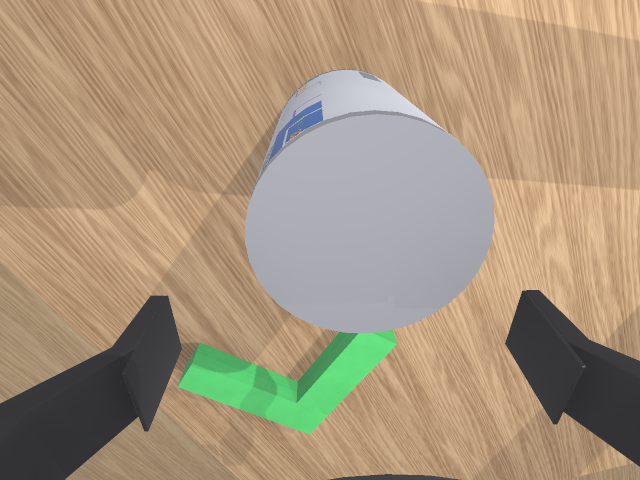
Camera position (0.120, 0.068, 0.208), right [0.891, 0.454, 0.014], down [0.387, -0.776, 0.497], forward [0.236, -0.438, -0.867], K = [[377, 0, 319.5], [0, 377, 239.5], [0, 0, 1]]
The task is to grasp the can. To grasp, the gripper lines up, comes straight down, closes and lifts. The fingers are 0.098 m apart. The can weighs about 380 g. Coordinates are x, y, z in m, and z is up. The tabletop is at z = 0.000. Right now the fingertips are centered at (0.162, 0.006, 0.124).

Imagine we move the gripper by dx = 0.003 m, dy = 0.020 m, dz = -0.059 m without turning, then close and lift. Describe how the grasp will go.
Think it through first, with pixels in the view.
Open fingertips: (243, 190) and (485, 187)
Their height above the table: 0.065 m
Way in: clear.
The fingers overlap it by 0.045 m from their tips.
Width at the pads: 0.074 m
Once gripped, the pads press on it head-on.
Weight: about 380 g
Center of mass: (352, 177), 0.002 m horizontally from the middle of where it's gripped
The pads can hold that.
Answer: It's held firmly, and lifts cleanly.

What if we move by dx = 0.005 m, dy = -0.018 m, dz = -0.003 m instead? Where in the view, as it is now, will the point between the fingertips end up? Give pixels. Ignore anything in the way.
(330, 357)

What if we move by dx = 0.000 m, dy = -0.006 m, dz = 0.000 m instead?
(335, 334)

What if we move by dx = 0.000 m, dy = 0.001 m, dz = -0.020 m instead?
(342, 277)

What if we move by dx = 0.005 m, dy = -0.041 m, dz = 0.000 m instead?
(299, 408)

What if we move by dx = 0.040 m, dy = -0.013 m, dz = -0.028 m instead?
(412, 328)

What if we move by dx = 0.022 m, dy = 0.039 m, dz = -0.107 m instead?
(405, 137)

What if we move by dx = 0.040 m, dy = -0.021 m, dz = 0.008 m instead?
(423, 425)
